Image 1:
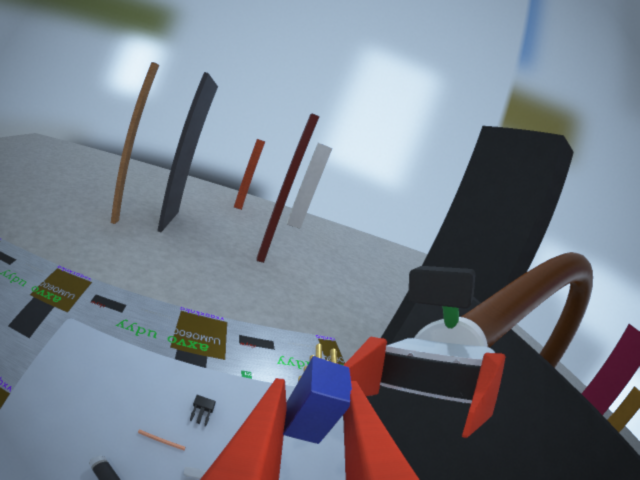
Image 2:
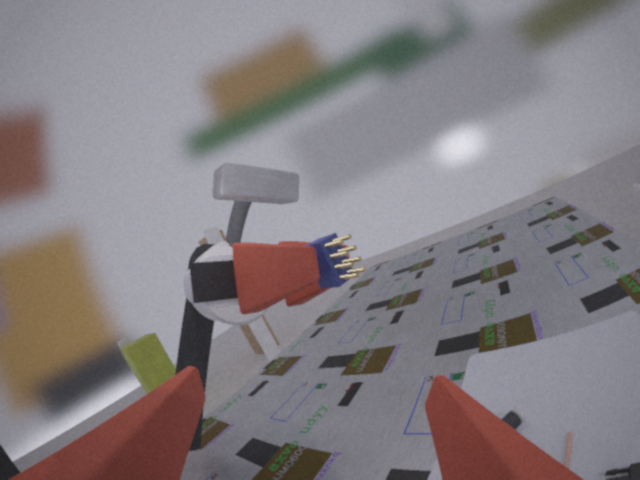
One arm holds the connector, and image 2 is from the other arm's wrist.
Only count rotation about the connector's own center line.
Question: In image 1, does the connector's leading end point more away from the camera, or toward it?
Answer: away
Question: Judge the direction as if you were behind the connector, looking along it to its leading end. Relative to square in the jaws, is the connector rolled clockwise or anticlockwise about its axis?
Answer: clockwise
